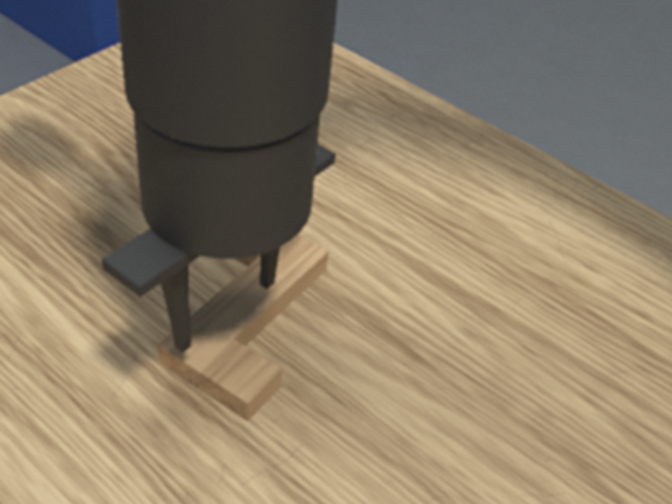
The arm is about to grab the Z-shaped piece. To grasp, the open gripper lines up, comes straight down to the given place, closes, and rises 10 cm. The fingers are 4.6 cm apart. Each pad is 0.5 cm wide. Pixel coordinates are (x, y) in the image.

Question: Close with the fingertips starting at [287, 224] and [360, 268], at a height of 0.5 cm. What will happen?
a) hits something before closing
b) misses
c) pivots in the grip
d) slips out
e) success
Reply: b
